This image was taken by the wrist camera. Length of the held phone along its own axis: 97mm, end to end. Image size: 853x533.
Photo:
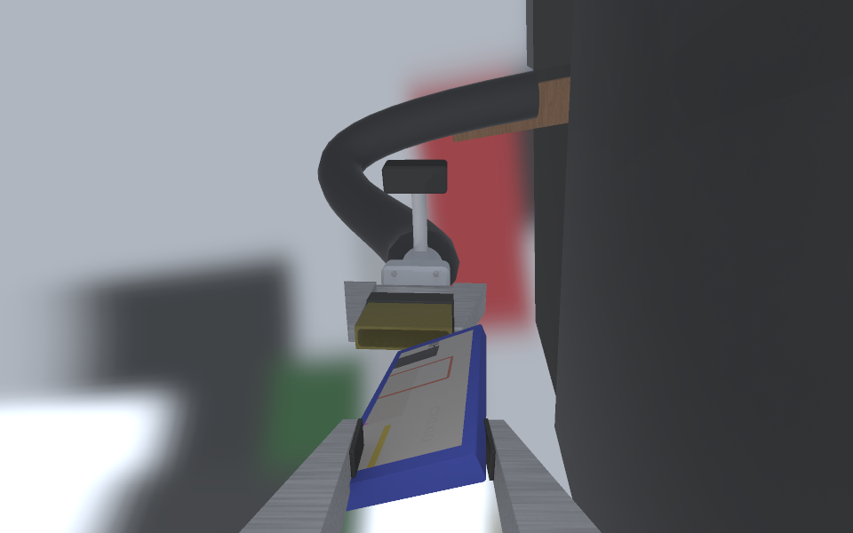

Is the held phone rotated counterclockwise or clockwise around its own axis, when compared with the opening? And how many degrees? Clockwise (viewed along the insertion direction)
23 degrees counterclockwise

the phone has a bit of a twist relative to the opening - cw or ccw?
ccw

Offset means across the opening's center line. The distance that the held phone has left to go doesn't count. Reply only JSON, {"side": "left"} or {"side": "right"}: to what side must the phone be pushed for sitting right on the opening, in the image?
{"side": "left"}

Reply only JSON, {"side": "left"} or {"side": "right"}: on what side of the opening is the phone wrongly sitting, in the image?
{"side": "right"}

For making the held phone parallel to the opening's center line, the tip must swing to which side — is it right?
no

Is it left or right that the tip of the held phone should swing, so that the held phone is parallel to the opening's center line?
left

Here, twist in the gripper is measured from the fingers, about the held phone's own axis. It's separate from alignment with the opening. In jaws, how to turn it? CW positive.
+23°

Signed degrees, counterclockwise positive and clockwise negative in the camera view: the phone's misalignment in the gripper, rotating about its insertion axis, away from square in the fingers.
23°

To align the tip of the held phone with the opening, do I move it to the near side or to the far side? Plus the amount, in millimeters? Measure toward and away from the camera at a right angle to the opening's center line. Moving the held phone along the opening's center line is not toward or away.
4.9 mm to the far side

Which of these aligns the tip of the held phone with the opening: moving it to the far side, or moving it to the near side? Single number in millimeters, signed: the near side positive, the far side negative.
-4.9

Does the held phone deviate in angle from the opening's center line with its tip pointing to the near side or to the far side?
far side

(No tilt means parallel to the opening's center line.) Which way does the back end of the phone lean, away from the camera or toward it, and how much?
Toward the camera, 2 degrees.

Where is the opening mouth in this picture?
(403, 338)

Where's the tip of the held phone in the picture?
(440, 345)

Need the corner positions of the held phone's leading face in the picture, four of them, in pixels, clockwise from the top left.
(396, 351), (481, 323), (487, 338), (402, 365)

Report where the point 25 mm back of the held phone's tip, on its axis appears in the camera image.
(434, 367)

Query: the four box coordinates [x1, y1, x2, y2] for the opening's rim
[357, 328, 449, 349]

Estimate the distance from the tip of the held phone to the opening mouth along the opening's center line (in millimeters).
9.6

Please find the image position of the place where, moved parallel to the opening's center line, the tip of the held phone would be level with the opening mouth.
(440, 337)

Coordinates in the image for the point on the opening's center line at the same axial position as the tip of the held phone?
(401, 346)
